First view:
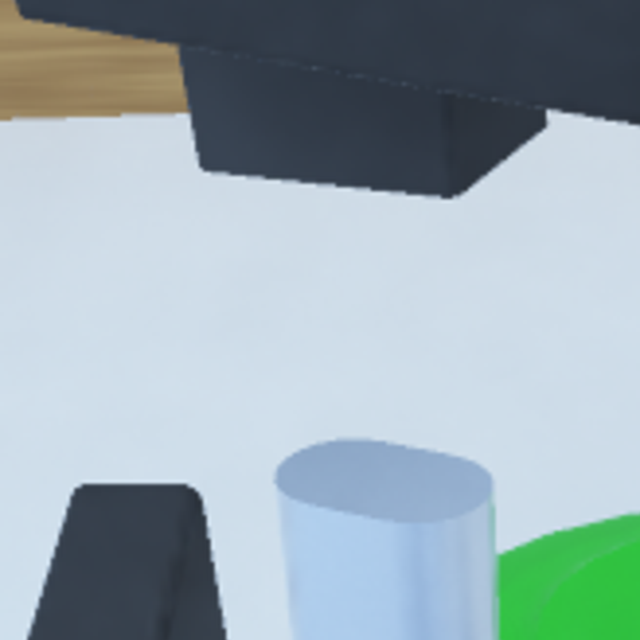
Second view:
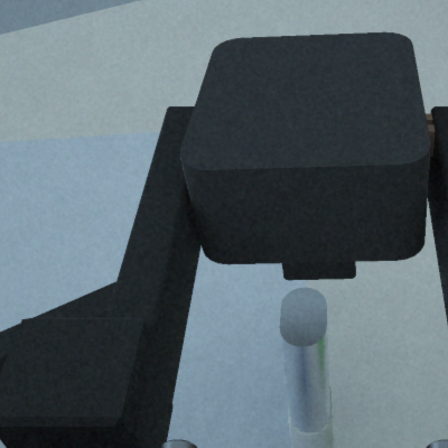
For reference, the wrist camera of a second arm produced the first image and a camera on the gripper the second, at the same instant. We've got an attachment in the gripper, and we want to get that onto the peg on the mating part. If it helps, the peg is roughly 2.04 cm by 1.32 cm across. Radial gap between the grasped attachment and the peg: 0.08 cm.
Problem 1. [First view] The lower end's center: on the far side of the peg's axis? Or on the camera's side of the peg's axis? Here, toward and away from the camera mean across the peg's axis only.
Far side
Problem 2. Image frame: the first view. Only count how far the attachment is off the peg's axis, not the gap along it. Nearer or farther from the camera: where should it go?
nearer
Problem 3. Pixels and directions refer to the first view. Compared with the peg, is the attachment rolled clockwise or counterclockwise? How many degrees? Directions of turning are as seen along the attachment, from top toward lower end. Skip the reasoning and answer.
Clockwise, 0.9 degrees
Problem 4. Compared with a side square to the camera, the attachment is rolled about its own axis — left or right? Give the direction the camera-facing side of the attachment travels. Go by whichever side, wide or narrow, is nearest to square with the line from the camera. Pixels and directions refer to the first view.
Left
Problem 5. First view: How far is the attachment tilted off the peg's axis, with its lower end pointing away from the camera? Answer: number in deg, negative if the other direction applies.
0.1
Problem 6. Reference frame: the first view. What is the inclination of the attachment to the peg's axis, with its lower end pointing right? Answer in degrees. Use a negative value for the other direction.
3.4
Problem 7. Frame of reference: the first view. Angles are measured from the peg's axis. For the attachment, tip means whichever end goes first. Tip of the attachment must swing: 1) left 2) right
1
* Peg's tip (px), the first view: [383, 479]
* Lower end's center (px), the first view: [375, 148]
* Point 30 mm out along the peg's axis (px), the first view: [359, 154]
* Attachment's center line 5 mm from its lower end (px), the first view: [367, 90]
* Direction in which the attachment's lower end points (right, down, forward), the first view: [0.06, 0.83, 0.56]
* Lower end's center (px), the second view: [320, 243]
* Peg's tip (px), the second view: [303, 315]
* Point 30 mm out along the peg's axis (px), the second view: [298, 245]
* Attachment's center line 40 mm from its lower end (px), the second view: [310, 114]
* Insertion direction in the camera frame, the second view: [0.02, 0.75, 0.66]
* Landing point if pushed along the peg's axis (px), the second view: [323, 310]
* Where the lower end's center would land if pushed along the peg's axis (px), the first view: [396, 449]
